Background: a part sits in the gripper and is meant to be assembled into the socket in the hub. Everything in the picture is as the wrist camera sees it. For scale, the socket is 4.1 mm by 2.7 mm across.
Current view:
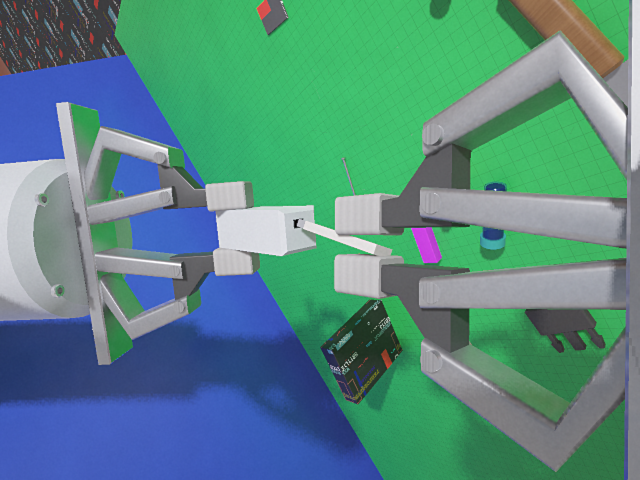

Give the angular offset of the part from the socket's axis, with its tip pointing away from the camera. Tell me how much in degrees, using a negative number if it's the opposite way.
1
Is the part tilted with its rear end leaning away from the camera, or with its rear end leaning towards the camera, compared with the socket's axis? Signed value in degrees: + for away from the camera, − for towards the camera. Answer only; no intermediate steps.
-1
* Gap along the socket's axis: 2 mm
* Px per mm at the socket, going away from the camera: 2.3
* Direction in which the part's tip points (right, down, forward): [-0.65, -0.24, 0.72]
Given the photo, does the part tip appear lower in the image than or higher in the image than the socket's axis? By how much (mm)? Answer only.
0 mm
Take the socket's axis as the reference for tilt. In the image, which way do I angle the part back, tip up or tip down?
Tip down
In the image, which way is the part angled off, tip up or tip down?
Tip up
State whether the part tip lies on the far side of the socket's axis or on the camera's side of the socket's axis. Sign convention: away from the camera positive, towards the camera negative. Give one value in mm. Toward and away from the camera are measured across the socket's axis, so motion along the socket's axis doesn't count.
0
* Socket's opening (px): [298, 223]
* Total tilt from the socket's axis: 11 degrees
